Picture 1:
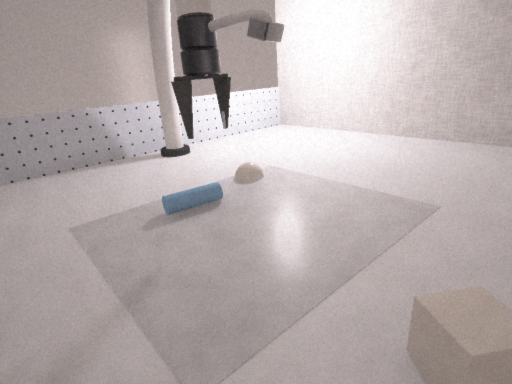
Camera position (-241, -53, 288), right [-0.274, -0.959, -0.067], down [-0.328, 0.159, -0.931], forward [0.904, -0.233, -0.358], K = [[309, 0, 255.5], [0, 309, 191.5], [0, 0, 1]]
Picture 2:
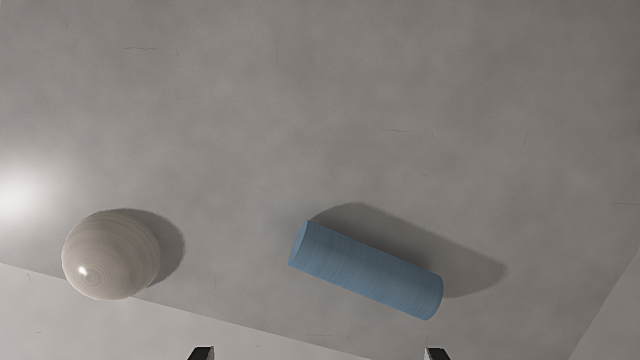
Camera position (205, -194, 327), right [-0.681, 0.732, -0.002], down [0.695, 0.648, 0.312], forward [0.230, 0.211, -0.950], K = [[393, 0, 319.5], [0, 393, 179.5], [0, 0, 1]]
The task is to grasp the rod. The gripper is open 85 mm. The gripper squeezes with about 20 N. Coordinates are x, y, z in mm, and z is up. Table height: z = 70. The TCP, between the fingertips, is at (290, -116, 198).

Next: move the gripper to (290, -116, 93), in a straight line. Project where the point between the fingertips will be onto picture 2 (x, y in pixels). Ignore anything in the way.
(320, 236)

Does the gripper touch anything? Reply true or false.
false

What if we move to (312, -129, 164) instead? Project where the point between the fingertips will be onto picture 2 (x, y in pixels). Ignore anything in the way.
(269, 313)

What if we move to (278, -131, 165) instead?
(314, 268)

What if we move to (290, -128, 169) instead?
(301, 292)

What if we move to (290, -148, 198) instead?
(257, 306)

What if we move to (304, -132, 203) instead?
(264, 359)
